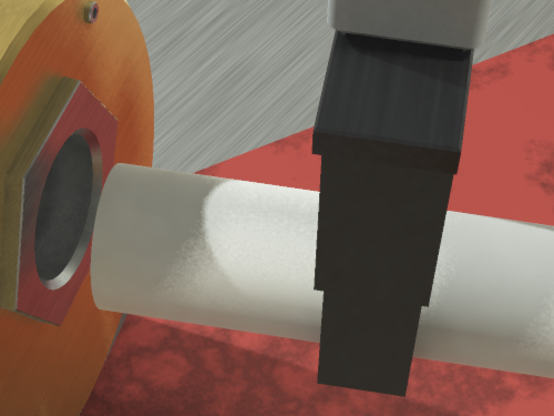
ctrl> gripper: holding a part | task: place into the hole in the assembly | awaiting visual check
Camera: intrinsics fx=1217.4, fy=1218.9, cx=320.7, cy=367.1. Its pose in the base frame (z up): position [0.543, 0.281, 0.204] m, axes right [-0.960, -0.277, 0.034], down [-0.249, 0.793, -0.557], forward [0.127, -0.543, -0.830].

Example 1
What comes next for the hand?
Tilt the part's tail end 6° toward the bottom of the picture and 5° to the near side, pivoting on its tip. Shift the part 4.2 mm toward the top of the picture and 2.5 mm to the far side. Then push it straight in.
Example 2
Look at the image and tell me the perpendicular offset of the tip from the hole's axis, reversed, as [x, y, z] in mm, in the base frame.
[0.0, -4.9, 0.6]
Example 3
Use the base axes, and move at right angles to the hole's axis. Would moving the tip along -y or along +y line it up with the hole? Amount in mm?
-y, 4.9 mm
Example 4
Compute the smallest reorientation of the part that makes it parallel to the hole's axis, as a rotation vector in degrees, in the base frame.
[0, 0, -7]
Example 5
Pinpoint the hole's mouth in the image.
(70, 209)
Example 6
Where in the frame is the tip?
(111, 236)
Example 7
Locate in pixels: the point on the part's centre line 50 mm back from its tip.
(303, 265)
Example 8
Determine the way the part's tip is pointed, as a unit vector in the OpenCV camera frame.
[-0.99, -0.15, 0.05]
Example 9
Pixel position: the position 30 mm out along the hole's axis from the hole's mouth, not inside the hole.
(179, 236)
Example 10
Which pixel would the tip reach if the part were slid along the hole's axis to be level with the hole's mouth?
(63, 224)
